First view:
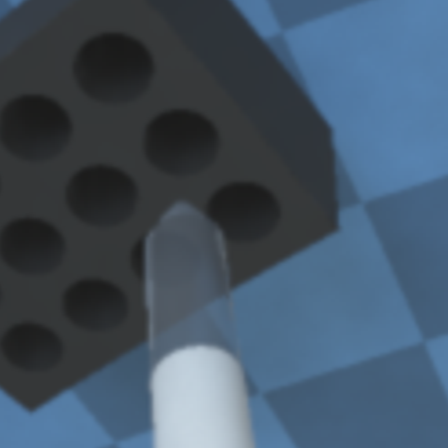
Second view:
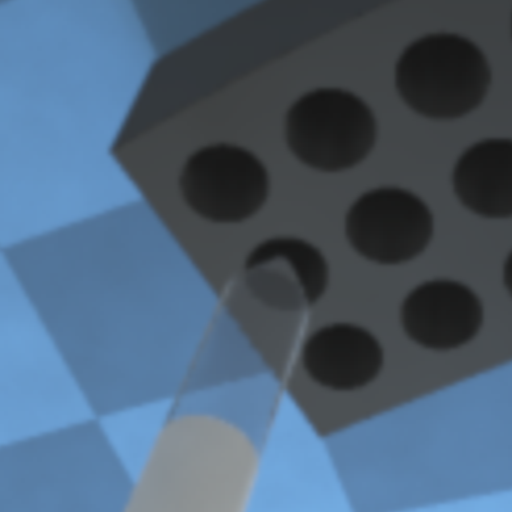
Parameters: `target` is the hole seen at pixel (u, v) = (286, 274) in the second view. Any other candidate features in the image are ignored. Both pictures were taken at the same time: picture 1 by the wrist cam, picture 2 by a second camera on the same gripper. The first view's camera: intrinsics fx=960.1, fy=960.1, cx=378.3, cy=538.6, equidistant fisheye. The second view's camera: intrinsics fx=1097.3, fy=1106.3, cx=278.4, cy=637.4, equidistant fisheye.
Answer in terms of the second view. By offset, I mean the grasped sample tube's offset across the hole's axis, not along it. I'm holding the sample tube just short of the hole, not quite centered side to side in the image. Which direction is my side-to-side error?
Leftward.
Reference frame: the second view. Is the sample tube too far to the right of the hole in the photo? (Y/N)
N
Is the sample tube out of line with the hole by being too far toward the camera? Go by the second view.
Yes
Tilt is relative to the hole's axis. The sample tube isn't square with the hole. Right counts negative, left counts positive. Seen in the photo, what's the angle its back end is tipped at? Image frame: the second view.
7.4°
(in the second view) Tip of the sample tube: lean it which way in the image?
Left
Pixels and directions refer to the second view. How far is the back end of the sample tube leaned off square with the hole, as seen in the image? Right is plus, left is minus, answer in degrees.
-7.4°
